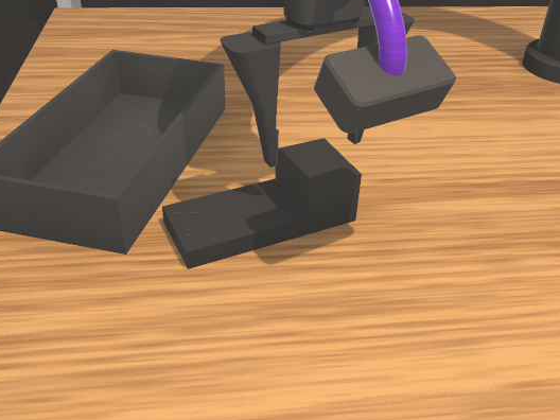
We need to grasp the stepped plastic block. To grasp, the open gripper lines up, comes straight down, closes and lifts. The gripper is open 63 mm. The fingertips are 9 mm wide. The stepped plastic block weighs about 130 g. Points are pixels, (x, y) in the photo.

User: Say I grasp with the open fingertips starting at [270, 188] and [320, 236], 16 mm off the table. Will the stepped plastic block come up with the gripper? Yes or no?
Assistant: No
